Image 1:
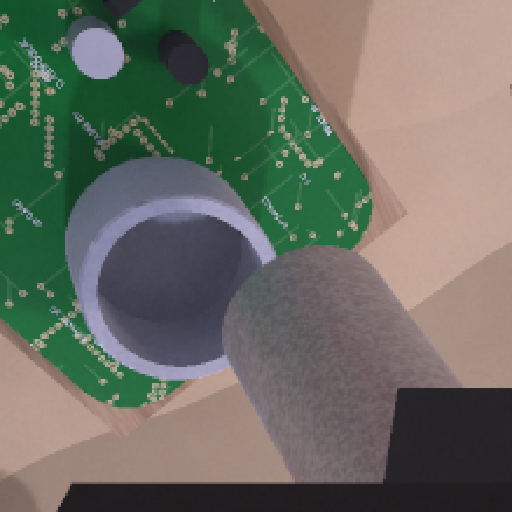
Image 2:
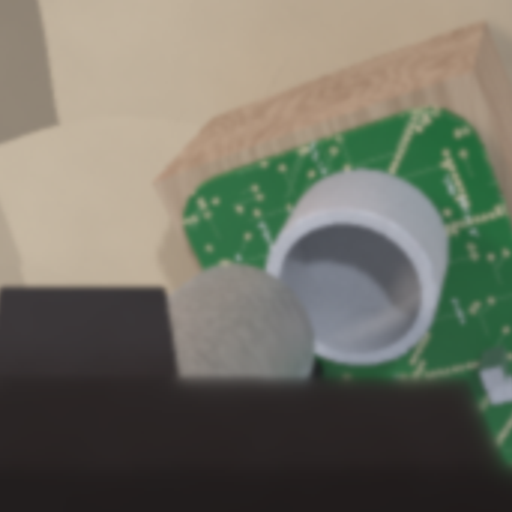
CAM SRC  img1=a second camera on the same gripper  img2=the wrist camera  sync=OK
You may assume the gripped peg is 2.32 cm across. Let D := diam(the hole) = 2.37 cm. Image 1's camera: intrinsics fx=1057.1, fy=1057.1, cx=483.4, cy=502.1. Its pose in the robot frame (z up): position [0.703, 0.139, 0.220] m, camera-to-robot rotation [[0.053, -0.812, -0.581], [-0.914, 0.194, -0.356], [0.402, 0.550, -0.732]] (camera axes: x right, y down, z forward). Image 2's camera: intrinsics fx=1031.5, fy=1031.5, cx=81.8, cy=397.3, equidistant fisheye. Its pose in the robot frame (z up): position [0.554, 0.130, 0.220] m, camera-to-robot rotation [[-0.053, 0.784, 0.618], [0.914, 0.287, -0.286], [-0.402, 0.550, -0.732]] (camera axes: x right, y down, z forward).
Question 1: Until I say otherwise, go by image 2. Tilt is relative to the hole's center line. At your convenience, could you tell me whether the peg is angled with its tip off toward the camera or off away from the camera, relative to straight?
Away
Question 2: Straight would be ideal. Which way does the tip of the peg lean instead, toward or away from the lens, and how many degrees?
Away from the lens, 9°
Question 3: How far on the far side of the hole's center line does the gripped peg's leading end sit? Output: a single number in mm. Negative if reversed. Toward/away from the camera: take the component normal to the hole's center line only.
4.8
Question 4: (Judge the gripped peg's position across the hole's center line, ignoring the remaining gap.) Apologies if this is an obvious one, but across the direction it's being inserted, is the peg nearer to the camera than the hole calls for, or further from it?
further
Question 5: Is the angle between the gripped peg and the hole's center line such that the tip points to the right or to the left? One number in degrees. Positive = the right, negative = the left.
7
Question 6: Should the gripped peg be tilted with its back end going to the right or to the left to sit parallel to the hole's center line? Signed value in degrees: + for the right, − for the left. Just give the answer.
7
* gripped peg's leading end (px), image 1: (306, 322)
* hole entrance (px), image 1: (184, 292)
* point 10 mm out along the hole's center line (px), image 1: (198, 322)
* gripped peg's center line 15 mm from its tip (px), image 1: (350, 390)
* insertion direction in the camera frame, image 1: [-0.40, -0.55, 0.73]
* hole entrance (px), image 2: (349, 290)
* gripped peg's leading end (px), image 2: (240, 339)
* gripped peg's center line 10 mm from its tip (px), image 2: (216, 361)
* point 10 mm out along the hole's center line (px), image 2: (337, 320)
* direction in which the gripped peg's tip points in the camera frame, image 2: [0.46, -0.37, 0.80]
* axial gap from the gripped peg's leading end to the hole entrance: 18.8 mm
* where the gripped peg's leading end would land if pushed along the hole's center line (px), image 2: (272, 280)
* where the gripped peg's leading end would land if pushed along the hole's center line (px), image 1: (270, 267)
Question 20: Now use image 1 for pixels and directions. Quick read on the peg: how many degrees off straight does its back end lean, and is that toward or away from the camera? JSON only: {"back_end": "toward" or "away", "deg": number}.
{"back_end": "away", "deg": 12}
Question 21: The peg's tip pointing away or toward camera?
toward
